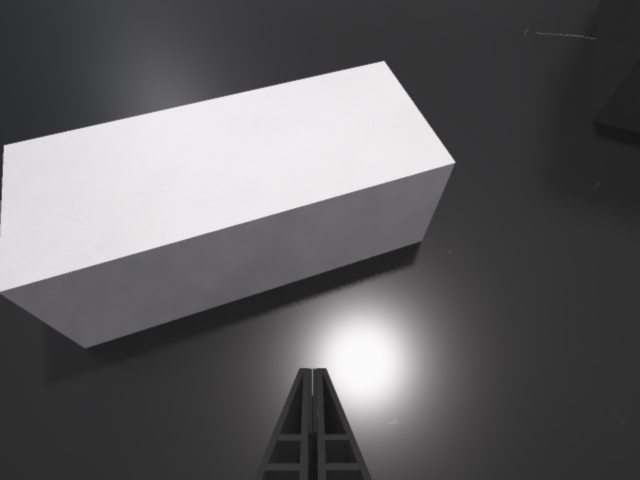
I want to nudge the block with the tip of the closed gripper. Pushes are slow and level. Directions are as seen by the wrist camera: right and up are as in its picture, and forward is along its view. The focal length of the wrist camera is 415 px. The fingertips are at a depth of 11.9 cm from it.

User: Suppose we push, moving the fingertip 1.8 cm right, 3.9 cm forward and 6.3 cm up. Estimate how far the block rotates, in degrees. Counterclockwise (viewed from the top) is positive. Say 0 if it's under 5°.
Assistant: 23

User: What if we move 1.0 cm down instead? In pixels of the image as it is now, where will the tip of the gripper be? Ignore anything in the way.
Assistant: (312, 428)
